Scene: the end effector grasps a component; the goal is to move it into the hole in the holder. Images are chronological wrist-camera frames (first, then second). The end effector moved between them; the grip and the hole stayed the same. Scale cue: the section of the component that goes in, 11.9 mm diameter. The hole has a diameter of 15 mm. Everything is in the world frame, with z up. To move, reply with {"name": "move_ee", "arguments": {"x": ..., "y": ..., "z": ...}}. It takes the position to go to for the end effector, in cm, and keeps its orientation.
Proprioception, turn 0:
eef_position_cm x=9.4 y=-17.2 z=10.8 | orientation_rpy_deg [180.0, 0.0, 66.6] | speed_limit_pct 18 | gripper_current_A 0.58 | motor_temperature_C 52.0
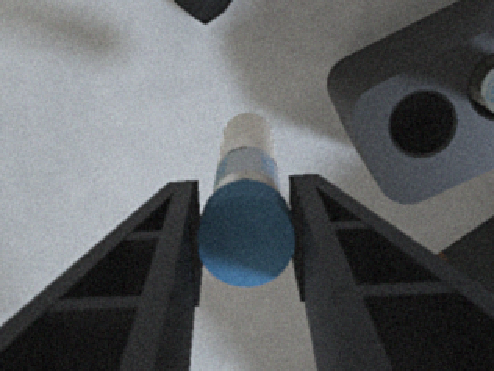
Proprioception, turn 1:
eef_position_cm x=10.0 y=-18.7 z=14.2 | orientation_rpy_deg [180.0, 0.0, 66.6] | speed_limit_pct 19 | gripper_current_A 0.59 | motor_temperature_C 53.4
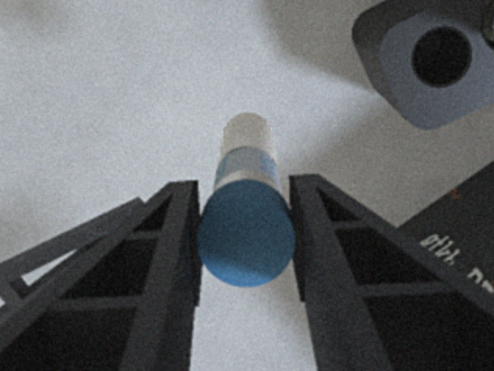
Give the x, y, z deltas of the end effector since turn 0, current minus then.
x=0.6 y=-1.5 z=3.4
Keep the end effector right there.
{"name": "move_ee", "arguments": {"x": 10.0, "y": -18.7, "z": 14.2}}
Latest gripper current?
0.59 A
